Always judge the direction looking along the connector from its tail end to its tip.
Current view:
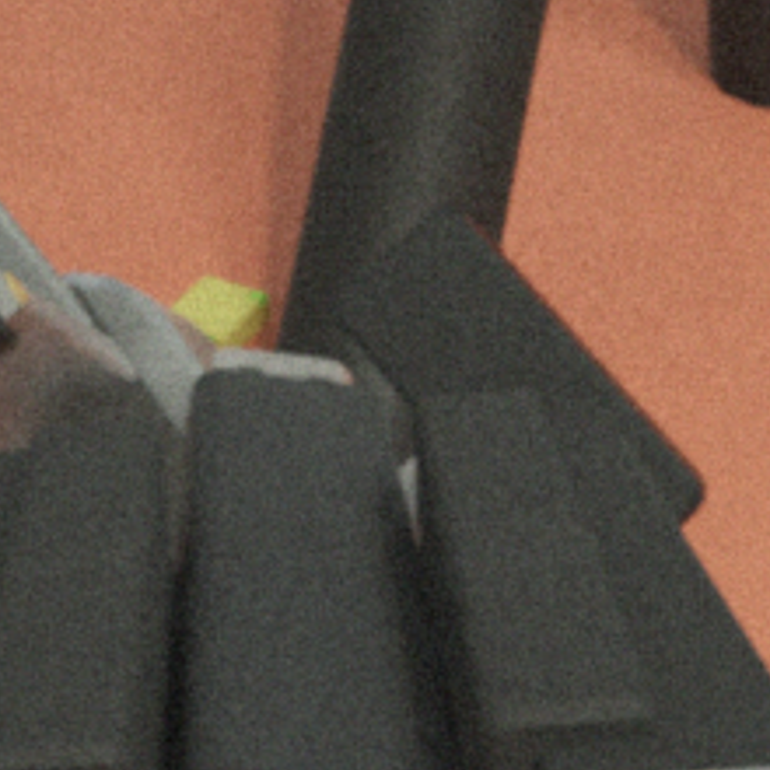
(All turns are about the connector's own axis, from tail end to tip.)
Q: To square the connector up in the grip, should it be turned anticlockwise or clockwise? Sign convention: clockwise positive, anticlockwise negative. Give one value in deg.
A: -12.7
